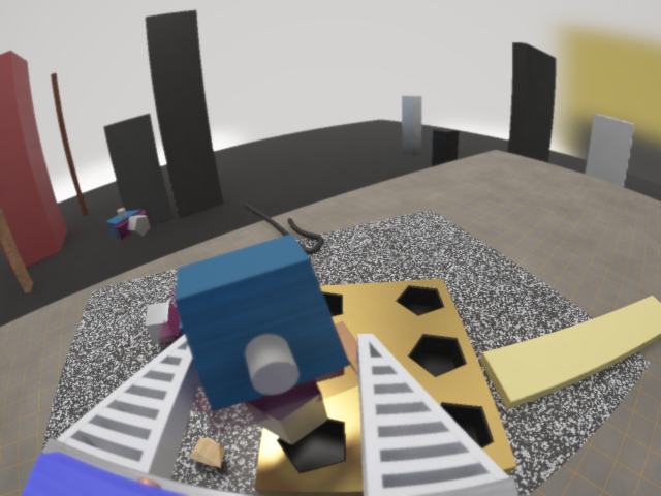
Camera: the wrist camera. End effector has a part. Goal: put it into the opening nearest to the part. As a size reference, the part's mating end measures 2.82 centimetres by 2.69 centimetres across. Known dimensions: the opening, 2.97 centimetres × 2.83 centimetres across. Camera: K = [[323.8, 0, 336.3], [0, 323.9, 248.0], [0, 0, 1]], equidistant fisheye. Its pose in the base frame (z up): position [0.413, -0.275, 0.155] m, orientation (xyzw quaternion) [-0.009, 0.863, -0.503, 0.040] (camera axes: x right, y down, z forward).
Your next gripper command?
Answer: Swing the part's top 3 degrees right and 2 degrees toward the camera, pivoting on its tip. Turn it 22 degrees clockwise, as seen from its top. Shift the part 5.1 mm right and 4.2 mm toward the camera. Then push it straight in.
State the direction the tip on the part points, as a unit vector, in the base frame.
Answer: [-0.07, 0.02, -1.00]
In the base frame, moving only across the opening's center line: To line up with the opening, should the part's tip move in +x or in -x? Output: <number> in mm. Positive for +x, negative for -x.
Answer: -6.3
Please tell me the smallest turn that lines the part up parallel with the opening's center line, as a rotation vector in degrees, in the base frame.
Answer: [-1, -4, 0]
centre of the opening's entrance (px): (313, 441)
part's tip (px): (292, 413)
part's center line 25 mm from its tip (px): (276, 374)
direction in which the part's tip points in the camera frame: [0.13, 0.87, 0.47]
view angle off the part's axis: 36 degrees
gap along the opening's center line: 19.4 mm
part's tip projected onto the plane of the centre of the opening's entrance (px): (300, 436)
